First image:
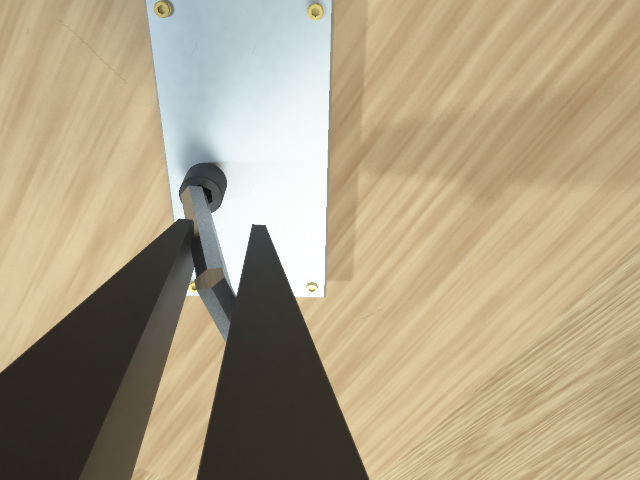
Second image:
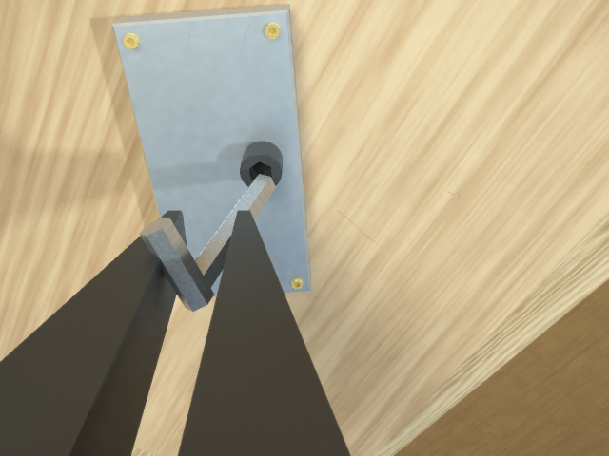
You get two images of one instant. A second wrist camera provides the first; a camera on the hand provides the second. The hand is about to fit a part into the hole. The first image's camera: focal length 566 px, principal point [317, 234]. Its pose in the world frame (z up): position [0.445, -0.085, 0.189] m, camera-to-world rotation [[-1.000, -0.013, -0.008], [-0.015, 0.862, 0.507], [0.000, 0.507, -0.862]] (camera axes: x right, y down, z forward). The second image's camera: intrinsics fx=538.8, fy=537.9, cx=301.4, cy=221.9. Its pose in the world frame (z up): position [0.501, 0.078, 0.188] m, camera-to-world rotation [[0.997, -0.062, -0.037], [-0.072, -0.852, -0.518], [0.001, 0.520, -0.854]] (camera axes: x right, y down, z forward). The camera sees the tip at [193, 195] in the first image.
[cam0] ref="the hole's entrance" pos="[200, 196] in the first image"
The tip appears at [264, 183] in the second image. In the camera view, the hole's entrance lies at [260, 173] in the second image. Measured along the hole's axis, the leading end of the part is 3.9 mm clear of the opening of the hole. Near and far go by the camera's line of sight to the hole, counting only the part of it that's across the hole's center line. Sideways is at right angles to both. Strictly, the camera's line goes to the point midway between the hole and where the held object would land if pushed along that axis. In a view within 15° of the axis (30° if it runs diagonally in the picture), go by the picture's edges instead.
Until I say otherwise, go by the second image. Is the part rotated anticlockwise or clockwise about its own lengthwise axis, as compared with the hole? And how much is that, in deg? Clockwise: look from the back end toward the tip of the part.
19° anticlockwise

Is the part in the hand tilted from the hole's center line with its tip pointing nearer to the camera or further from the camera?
Nearer

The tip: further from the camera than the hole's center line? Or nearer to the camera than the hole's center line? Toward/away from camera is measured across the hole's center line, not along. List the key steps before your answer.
The second image: tip at [264, 183], hole at [260, 173]
The first image: tip at [193, 195], hole at [200, 196]
Let g be the gap along the axis, d the offset away from the second image's camera, and s the offset to the right in the second image
s ≈ 1.8 mm
In the second image it looks 3.3 mm out along the axis: 0.44 g + 0.9 d - 0.01 s = 3.3
In the first image it looks 0.7 mm out along the axis: 0.48 g - 0.86 d + 0.16 s = 0.7
Solving: g = 4.0 mm, d = 1.7 mm
Answer: Further

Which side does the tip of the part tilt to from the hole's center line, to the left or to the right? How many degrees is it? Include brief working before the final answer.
Tip at [264, 183]
50 mm back along its center line: [201, 276]
If it were straight, that would be at [253, 273]
The difference has a component of 51.9 px to the left
At about 3.91 px/mm, that's 51.9 / 3.91 = 13.3 mm
Its back end leans asin(13.3 / 50) = 15° that way, so its tip points to the right
Answer: 15° right
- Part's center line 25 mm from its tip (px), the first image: [202, 232]
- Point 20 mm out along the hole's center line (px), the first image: [188, 226]
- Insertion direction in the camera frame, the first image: [0.00, -0.51, 0.86]
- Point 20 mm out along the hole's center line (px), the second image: [256, 201]
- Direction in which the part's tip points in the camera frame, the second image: [0.28, -0.54, 0.80]
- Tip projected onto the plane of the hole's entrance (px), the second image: [265, 178]
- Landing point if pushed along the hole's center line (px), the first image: [195, 190]
